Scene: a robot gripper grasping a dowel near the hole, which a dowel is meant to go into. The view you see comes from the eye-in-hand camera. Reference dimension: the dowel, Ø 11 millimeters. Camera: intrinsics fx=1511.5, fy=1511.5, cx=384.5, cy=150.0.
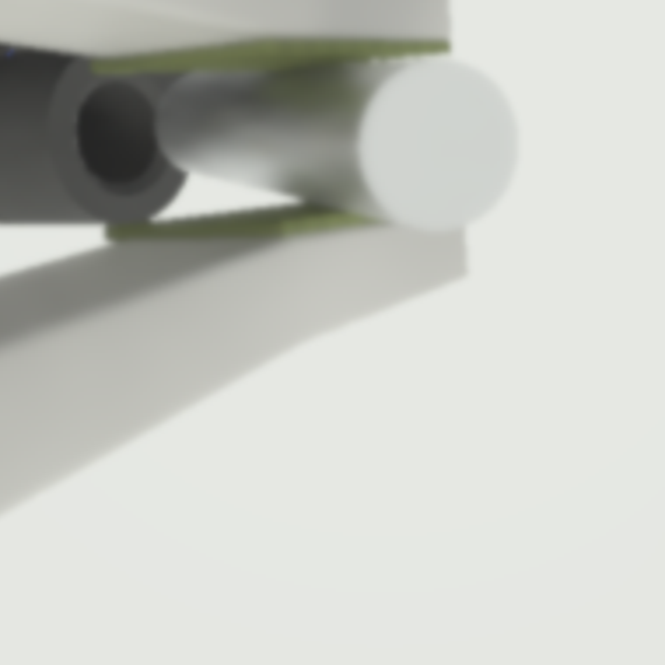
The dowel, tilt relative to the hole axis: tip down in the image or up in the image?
up
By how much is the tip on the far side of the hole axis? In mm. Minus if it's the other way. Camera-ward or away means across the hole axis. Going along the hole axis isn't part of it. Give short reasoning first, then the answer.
Tip at (206, 123), hole at (125, 132)
Gap along the axis ≈ 11.1 mm
Pushed straight in, it lands at (139, 127)
Its miss has a component of 14.5 px away from the camera
Scale that way ≈ 7.28 px/mm
Offset = 14.5 / 7.28 = 2.0 mm
=> +2.0
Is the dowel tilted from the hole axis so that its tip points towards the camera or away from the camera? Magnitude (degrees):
28° away
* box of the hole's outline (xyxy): [82, 80, 165, 184]
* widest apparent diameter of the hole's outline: 104 px
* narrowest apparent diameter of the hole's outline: 82 px
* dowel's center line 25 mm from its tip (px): (270, 129)
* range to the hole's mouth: 16.7 cm
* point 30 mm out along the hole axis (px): (322, 119)
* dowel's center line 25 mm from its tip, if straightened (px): (383, 111)
